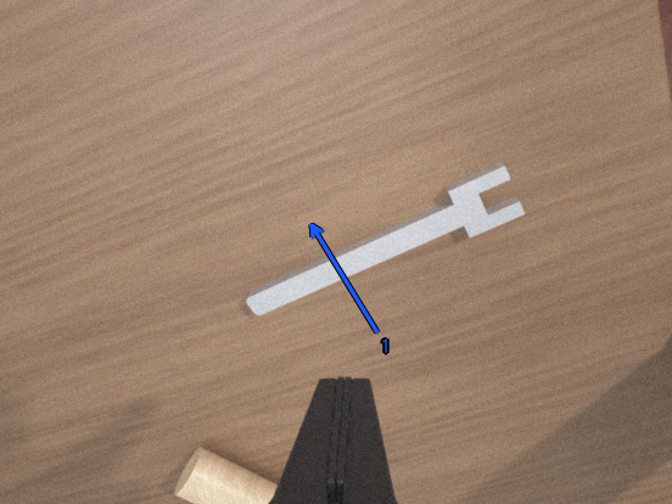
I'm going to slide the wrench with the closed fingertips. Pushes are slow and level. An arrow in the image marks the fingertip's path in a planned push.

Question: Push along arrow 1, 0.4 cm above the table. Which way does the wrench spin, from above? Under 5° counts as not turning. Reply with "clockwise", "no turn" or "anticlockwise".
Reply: clockwise

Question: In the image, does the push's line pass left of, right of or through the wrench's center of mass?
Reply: Left of it

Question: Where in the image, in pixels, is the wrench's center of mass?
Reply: (386, 244)
